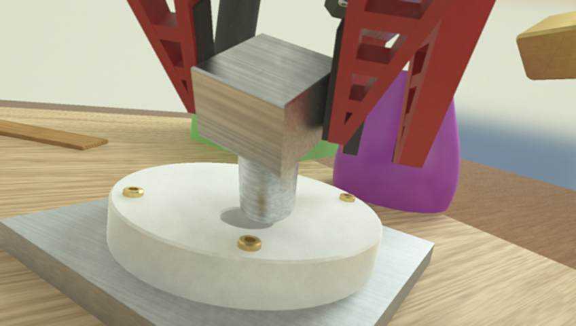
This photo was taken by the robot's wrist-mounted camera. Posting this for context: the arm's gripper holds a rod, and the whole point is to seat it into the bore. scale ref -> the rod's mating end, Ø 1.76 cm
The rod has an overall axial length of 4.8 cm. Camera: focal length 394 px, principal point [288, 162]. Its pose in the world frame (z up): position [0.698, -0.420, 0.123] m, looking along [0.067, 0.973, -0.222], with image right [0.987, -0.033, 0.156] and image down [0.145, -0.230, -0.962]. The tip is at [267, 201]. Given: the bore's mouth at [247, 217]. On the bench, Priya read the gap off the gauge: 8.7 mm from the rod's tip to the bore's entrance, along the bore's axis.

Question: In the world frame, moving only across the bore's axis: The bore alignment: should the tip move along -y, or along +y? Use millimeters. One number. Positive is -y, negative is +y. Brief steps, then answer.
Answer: Move right ≈ -5.7 mm, along [1.00, -0.01, 0.00]
Move farther from the camera ≈ 6.8 mm, along [0.01, 1.00, 0.00]
y: -5.7 × -0.01 + 6.8 × 1.0 = 6.9 mm
So: -6.9
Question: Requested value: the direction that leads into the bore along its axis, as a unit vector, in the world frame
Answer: [0.00, 0.00, -1.00]
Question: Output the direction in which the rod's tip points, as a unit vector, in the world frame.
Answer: [0.10, 0.46, -0.88]
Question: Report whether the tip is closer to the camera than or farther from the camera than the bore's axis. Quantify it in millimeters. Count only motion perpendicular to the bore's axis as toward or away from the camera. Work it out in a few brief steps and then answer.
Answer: Tip at [267, 201], bore at [247, 217]
Gap along the axis ≈ 8.7 mm
Pushed straight in, it lands at [263, 227]
Its miss has a component of 7.7 px closer to the camera
Scale that way ≈ 1.14 px/mm
Offset = 7.7 / 1.14 = 6.8 mm
So: 6.8 mm closer
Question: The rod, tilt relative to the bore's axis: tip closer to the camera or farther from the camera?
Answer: farther
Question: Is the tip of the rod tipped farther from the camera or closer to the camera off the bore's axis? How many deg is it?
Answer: 28° farther
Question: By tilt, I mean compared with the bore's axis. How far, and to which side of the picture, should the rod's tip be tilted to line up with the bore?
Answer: 6° to the left
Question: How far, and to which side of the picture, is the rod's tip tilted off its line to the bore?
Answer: 6° to the right
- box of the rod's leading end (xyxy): [239, 182, 294, 223]
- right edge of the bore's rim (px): [274, 220]
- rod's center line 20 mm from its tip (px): [268, 153]
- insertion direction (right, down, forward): [-0.16, 0.96, 0.22]
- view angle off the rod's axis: 44°
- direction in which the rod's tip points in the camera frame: [-0.05, 0.76, 0.65]
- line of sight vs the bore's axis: 69°
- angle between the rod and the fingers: 0°
